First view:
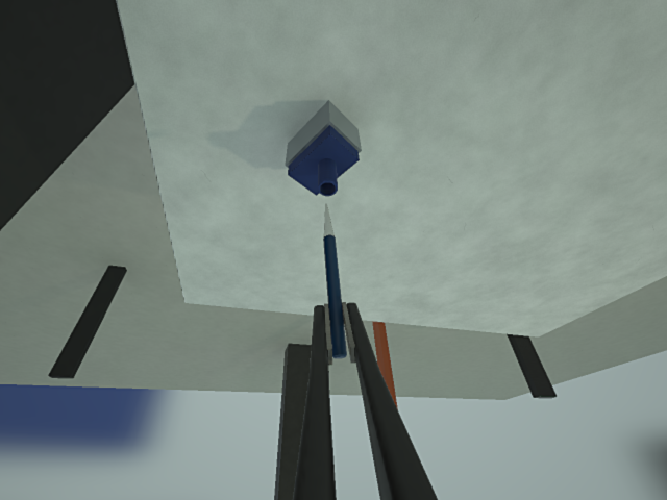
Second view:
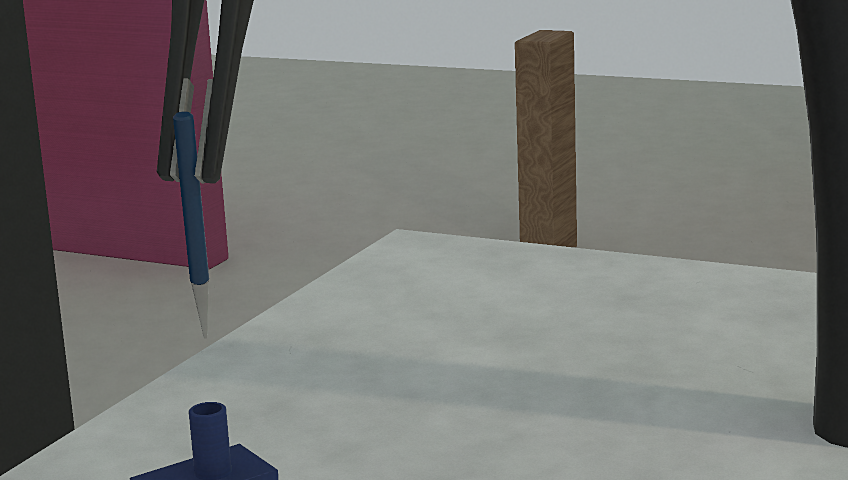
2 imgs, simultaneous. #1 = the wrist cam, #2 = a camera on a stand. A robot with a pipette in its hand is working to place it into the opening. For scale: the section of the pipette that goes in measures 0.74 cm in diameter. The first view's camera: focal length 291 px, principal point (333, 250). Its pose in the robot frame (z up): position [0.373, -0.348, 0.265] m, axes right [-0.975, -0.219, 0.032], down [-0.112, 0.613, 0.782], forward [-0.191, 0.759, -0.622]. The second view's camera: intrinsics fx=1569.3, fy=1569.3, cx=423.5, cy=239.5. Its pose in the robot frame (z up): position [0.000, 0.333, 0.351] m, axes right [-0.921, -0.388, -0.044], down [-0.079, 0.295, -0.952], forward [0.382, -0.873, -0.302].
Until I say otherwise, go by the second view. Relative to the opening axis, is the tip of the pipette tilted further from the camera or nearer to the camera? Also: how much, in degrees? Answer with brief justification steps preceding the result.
If it were straight, the pipette would be seen about 69° from end-on
It's seen about 60° from end-on
Its tail end leans 69 - 60 = 9° nearer to the camera, so its tip points further from the camera
Answer: further, 9 degrees
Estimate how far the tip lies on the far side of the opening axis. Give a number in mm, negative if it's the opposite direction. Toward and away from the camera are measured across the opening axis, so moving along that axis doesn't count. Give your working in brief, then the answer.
The second view: tip at (205, 337), opening at (207, 408)
The first view: tip at (326, 204), opening at (327, 188)
Let g be the gap along the axis, d the offset away from the second view's camera, and s the offset to the right in the second view
s ≈ 2.0 mm
In the second view it looks 30.5 mm out along the axis: 0.92 g + 0.39 d = 30.5
In the first view it looks 10.7 mm out along the axis: 0.64 g - 0.73 d - 0.25 s = 10.7
Solving: g = 28.9 mm, d = 10.0 mm
Answer: 10.0
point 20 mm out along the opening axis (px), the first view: (328, 206)
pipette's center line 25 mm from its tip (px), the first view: (328, 233)
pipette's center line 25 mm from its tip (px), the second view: (200, 286)
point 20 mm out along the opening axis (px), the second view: (203, 365)
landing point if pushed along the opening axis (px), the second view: (211, 399)
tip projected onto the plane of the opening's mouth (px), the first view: (325, 178)
